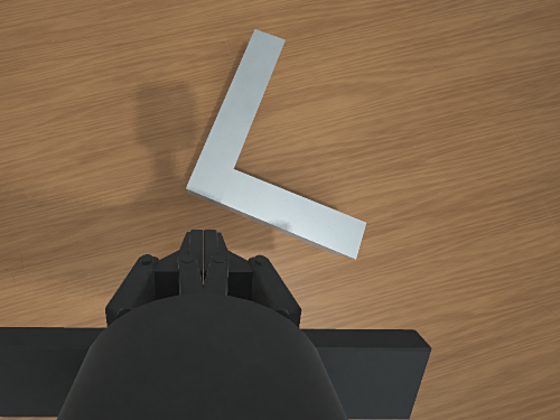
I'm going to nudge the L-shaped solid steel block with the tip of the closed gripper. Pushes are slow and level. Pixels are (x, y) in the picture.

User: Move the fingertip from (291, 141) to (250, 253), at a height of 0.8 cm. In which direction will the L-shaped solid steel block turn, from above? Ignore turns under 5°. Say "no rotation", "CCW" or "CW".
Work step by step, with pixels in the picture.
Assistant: In the picture, it goes mostly down.
The center of mass is at (255, 155).
The push's line passes right of the center of mass.
Pushing down, right of the center of mass, turns it clockwise.
Answer: CW
